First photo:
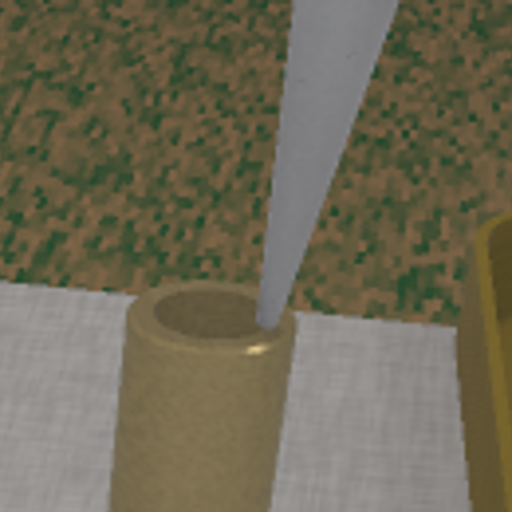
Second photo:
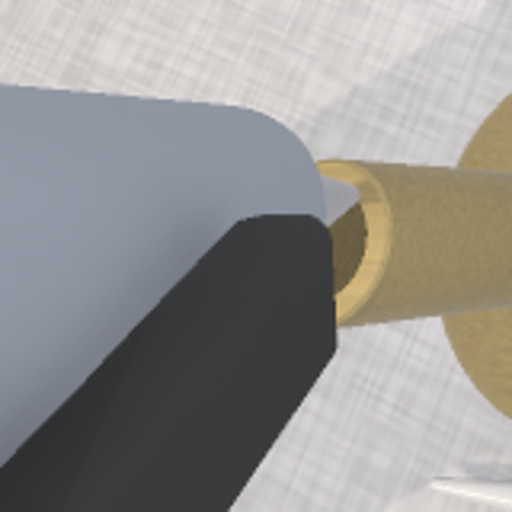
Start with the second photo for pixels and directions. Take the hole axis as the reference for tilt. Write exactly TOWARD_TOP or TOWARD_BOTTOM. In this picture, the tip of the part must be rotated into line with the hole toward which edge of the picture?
TOWARD_BOTTOM
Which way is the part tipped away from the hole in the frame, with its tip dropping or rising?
rising
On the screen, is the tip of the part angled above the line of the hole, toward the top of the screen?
Yes
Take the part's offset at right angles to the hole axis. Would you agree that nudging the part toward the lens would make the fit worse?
Yes
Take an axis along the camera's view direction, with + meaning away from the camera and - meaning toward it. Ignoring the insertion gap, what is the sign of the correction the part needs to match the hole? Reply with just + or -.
+
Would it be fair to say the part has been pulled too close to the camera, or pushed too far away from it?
pulled
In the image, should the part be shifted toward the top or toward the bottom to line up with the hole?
Toward the bottom
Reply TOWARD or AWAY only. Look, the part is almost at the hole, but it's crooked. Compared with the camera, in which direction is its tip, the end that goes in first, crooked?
AWAY
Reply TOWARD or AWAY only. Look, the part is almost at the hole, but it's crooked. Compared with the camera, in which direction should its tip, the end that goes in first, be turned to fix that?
TOWARD
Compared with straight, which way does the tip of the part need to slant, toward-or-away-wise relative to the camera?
Toward the camera
